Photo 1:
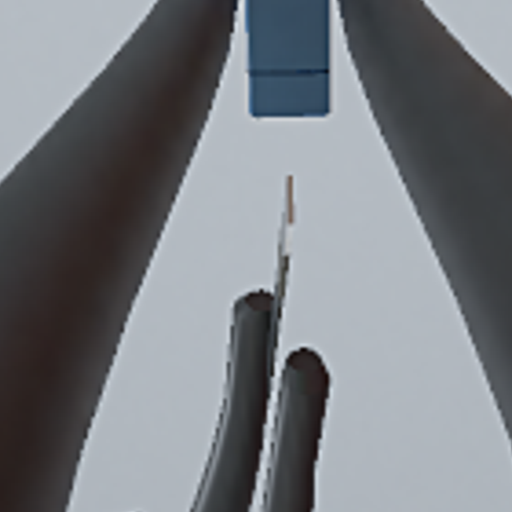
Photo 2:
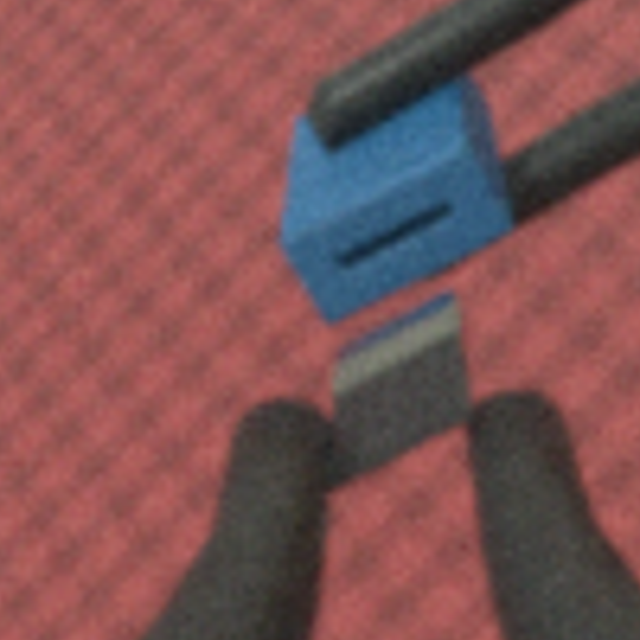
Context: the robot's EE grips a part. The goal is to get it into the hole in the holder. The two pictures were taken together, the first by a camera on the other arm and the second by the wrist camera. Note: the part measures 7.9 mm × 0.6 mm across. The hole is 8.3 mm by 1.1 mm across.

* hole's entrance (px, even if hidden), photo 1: [289, 72]
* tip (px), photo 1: [290, 199]
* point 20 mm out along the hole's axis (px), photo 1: [292, 227]
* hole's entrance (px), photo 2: [396, 238]
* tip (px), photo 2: [396, 322]
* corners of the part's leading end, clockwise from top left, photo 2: [336, 349], [452, 287], [457, 295], [341, 358]
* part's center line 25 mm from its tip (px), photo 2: [401, 446]
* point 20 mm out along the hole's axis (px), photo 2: [399, 348]
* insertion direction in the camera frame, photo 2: [0.01, -0.24, 0.97]
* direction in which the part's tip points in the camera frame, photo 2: [0.01, -0.12, 0.99]
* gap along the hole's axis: 16.1 mm
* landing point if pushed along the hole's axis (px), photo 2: [394, 236]
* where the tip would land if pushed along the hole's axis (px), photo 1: [287, 71]

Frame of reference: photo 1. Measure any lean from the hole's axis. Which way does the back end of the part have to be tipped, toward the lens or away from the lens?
Away from the lens

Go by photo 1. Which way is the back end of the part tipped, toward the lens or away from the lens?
Toward the lens

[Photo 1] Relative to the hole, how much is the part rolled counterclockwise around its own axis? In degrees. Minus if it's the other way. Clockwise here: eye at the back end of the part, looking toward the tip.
0.0

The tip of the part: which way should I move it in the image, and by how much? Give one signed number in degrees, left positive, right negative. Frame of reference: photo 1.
6.1°

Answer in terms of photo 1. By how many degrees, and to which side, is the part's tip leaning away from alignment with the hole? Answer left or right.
6.1 degrees, right

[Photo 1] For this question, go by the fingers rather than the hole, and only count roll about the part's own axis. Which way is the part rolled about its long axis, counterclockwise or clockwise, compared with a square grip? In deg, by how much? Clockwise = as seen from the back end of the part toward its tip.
counterclockwise, 26.8°

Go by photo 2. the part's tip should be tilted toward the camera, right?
yes

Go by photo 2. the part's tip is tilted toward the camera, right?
no
